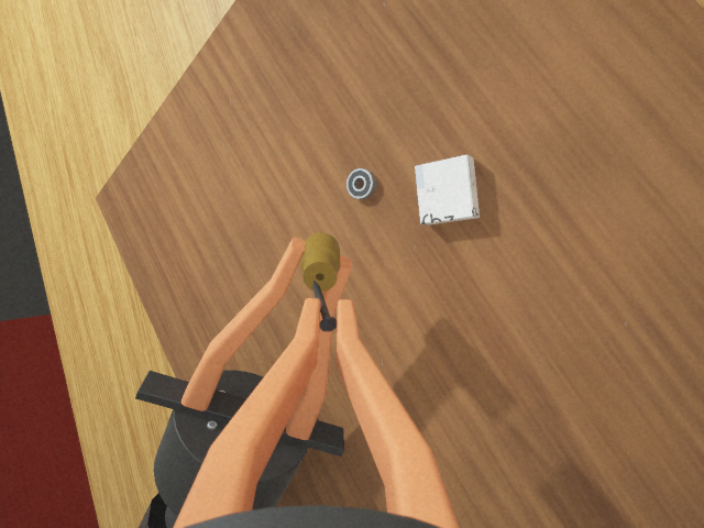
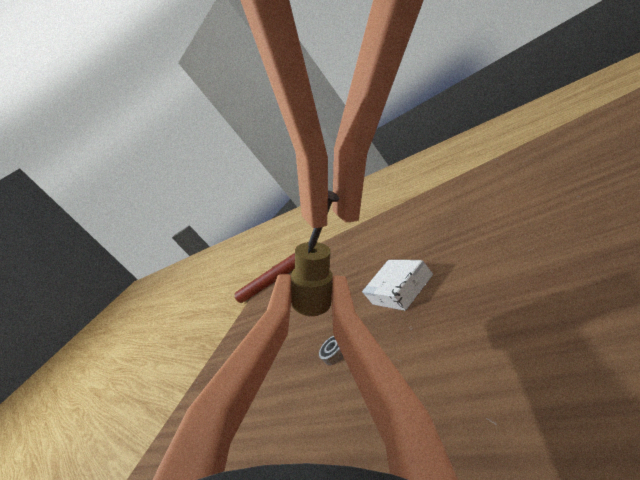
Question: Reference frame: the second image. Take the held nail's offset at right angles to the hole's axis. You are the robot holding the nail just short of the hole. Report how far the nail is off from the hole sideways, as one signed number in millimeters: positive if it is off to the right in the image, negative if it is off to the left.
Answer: -1.7 mm
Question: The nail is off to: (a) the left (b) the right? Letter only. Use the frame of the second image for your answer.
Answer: a
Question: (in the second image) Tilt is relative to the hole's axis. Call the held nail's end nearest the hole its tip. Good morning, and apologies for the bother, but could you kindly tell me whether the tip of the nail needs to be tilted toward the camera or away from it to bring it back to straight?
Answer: Toward
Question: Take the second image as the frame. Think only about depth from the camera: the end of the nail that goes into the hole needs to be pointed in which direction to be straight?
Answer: Toward the camera
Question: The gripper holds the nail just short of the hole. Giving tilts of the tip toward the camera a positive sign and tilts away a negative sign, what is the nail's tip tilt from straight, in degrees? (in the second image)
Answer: -3°
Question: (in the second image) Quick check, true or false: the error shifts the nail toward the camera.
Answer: True
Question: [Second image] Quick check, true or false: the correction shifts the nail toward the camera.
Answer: False
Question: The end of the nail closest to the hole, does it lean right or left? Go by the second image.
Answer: It leans left.
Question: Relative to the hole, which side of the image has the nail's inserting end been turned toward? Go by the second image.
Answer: Left
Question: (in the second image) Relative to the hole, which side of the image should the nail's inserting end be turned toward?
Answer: Right
